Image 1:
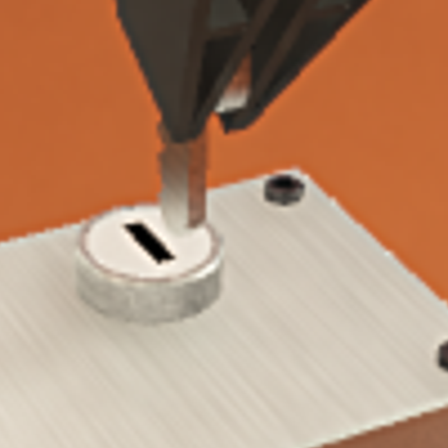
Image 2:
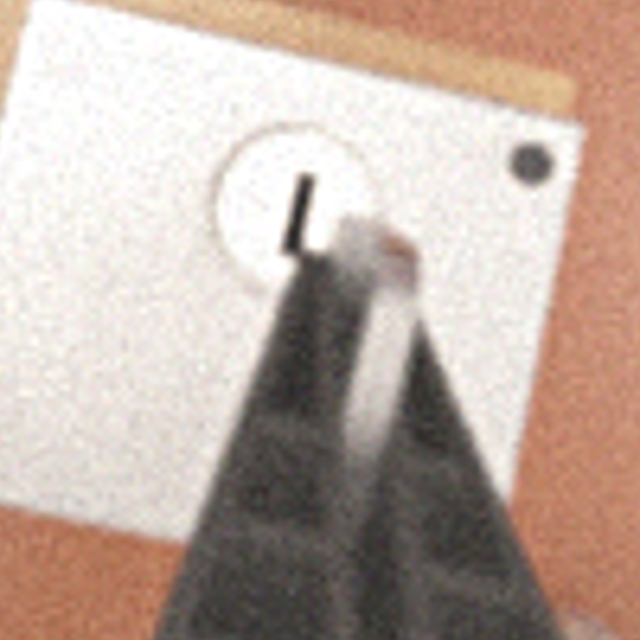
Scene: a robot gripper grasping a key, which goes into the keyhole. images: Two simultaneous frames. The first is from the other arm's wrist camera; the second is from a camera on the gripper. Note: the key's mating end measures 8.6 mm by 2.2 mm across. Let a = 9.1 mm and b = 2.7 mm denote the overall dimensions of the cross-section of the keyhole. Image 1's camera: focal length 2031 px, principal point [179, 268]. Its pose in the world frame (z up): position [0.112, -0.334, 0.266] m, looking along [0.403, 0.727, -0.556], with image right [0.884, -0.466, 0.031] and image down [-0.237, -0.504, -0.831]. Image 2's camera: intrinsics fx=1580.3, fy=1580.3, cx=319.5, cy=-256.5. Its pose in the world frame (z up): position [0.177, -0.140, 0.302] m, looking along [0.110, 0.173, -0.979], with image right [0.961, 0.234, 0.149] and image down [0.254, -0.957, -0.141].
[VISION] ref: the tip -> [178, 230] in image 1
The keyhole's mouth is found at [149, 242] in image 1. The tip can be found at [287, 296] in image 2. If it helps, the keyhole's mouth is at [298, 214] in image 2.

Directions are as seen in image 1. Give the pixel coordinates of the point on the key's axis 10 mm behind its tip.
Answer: [180, 154]
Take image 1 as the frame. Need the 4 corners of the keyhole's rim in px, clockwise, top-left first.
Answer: [121, 226], [141, 220], [177, 259], [156, 264]
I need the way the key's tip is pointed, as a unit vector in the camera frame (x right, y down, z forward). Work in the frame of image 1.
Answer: [-0.03, 0.83, 0.56]
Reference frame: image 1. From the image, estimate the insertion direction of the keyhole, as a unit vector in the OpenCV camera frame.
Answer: [-0.03, 0.83, 0.56]
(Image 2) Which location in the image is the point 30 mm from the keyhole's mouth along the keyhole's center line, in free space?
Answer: [347, 268]
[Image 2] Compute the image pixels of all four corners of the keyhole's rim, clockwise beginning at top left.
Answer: [296, 166], [321, 172], [300, 262], [275, 256]
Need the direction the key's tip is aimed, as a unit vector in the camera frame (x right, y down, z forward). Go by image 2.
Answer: [-0.15, 0.14, 0.98]
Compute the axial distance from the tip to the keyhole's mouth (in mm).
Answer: 5.8
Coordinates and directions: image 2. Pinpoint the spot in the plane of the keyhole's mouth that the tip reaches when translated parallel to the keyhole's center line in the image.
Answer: [280, 285]
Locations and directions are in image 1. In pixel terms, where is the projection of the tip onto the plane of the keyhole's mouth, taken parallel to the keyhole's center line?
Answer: [176, 273]
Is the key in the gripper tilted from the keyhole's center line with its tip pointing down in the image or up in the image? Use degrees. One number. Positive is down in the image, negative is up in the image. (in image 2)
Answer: 0
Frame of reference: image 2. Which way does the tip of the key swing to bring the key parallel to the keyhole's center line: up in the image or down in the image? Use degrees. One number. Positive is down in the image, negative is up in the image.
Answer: 0
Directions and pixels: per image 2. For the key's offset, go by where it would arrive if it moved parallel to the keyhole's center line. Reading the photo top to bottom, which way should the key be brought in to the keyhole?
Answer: Toward the top
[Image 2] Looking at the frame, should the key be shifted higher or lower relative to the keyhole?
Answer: Higher
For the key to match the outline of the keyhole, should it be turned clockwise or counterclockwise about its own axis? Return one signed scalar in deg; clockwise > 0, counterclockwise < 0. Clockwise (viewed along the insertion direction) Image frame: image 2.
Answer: -2
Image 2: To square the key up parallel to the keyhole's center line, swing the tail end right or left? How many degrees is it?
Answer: 0°
